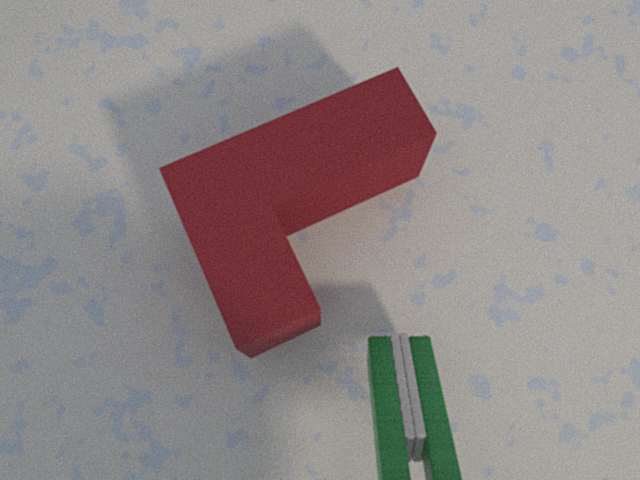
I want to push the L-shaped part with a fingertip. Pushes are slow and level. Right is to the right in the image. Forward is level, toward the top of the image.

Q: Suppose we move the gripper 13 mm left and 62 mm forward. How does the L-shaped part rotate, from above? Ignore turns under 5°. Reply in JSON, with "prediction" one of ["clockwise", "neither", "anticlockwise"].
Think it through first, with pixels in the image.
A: The push goes from [397, 345] to [348, 141].
In the image, it goes mostly up.
The center of mass is at [289, 204]. Projected to the push's height, it's at [290, 210].
The push's line passes right of the center of mass.
Pushing up, right of the center of mass, turns it counterclockwise.
Answer: {"prediction": "anticlockwise"}
